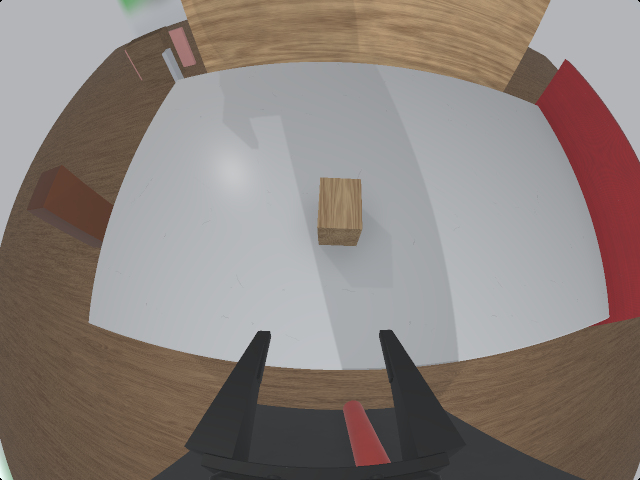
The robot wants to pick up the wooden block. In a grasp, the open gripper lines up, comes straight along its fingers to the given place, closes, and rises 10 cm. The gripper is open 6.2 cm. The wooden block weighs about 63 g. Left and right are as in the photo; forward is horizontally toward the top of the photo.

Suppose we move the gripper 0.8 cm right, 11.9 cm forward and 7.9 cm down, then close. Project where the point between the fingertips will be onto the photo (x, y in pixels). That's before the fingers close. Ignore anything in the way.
(331, 208)

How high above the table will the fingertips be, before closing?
3.0 cm

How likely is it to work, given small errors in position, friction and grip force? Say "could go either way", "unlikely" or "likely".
likely

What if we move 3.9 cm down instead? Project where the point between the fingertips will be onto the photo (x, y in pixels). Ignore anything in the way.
(325, 333)

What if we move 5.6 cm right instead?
(419, 329)
